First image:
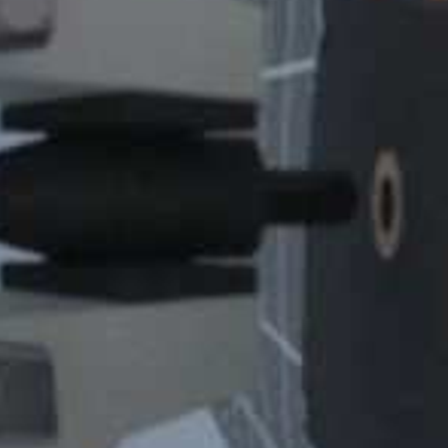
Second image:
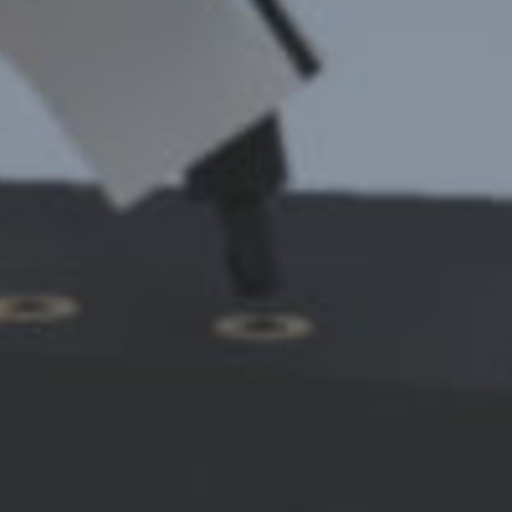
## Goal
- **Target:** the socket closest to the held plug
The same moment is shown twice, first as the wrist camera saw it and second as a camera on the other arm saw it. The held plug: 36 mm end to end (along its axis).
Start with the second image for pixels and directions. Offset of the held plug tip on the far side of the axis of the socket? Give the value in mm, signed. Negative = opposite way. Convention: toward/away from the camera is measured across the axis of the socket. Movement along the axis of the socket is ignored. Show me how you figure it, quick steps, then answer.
The second image: leading end at [259, 292], socket at [263, 326]
The first image: leading end at [350, 197], socket at [386, 204]
Let g be the gap along the axis, d the offset away from the second image's camera, and s the offset to the right in the second image
s ≈ -0.4 mm
In the second image it looks 3.6 mm out along the axis: 0.98 g + 0.21 d = 3.6
In the first image it looks -0.6 mm across the axis (down is positive): 0.99 d + 0.14 s = -0.6
Solving: g = 3.8 mm, d = -0.5 mm
So: -0.5

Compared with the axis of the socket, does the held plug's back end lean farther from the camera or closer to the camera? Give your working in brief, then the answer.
If it were straight, the held plug would be seen about 79° from end-on
It's seen about 81° from end-on
Its back end leans 81 - 79 = 2° farther from the camera, so its leading end points closer to the camera
So: farther

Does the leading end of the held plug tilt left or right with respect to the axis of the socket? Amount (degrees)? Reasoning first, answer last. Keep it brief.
Leading end at [259, 292]
10 mm back along its center line: [241, 201]
If it were straight, that would be at [259, 200]
The difference has a component of 17.9 px left
At about 9.45 px/mm, that's 17.9 / 9.45 = 1.9 mm
Its back end leans asin(1.9 / 10) = 11° that way, so its leading end points right
So: right, 11°
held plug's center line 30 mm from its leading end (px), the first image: [50, 197]
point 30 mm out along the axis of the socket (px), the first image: [86, 201]
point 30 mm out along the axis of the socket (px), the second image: [262, 45]
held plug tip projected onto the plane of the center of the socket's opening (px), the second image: [259, 327]
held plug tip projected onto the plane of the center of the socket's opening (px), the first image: [387, 198]

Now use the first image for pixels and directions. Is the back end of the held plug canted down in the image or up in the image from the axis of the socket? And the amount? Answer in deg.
0°
